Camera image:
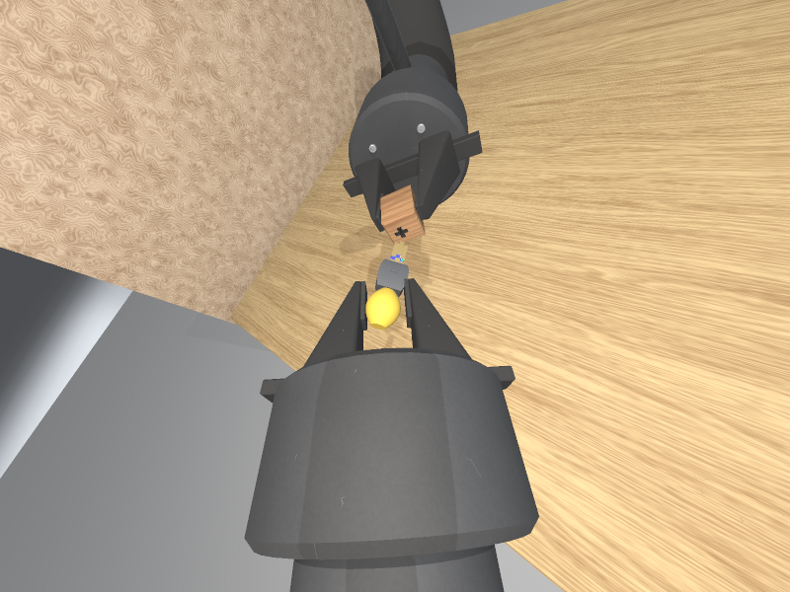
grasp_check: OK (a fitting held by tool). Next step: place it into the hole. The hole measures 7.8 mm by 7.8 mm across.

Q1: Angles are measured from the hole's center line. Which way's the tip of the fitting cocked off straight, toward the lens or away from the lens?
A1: Toward

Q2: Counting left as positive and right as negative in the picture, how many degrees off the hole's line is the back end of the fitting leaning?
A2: 17°

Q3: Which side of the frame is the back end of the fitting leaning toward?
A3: Left

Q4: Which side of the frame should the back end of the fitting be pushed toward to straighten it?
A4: Right

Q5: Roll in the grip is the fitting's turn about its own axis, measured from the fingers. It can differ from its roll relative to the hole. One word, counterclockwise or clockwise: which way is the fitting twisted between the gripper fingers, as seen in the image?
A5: clockwise

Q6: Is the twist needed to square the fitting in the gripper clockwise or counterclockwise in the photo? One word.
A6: counterclockwise

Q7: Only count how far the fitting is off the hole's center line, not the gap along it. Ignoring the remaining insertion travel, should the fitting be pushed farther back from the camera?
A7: No.

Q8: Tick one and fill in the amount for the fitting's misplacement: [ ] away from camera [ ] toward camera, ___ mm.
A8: Away from camera, 2 mm

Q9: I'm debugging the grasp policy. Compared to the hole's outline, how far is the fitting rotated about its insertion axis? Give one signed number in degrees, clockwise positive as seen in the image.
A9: 34°
